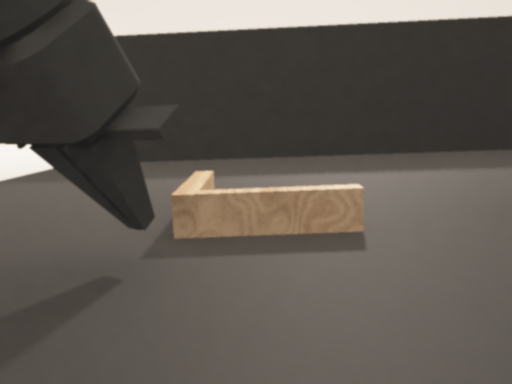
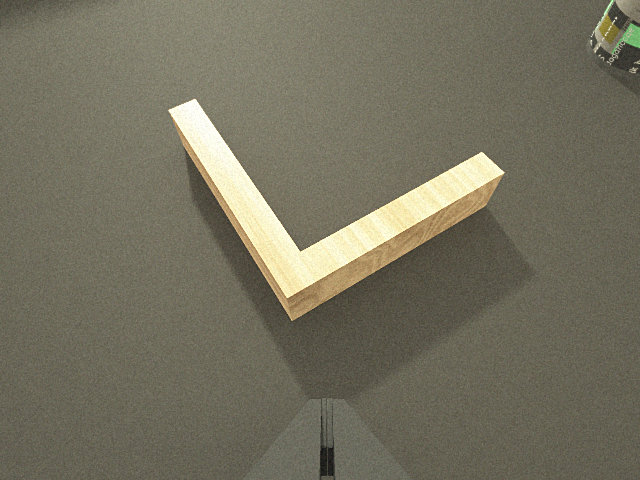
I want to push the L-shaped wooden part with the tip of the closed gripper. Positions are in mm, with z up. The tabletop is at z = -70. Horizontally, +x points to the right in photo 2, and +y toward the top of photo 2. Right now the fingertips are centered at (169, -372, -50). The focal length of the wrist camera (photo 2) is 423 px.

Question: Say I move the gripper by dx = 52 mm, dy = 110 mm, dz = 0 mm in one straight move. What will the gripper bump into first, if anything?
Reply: The L-shaped wooden part

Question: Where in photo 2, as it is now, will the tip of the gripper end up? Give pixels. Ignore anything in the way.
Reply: (427, 178)

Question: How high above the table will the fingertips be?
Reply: 20 mm

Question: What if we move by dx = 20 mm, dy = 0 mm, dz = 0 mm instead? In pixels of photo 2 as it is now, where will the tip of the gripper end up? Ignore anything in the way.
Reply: (378, 409)

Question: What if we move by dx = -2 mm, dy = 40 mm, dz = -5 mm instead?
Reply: (320, 314)

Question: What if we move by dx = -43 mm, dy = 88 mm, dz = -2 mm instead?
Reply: (238, 219)

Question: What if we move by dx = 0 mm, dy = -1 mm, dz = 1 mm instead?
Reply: (326, 411)

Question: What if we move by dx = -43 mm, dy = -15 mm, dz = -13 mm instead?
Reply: (215, 456)
